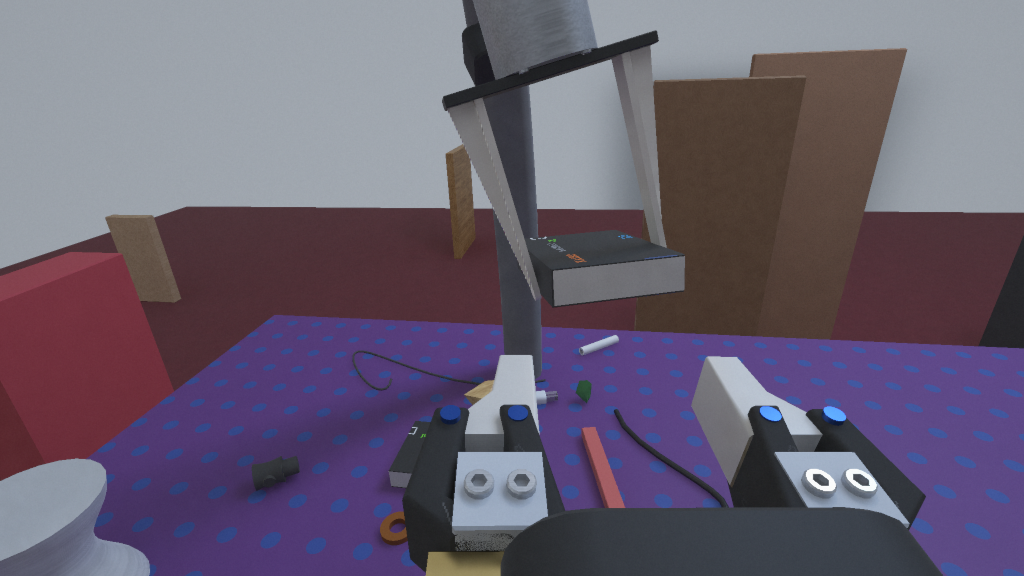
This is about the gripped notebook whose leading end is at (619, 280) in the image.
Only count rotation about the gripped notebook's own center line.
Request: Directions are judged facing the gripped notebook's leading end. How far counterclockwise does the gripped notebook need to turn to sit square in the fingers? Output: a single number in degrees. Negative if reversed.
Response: 13.1

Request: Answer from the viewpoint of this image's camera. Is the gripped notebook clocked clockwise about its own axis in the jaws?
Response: Yes

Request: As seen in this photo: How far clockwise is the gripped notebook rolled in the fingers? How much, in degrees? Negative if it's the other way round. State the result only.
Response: 13.1
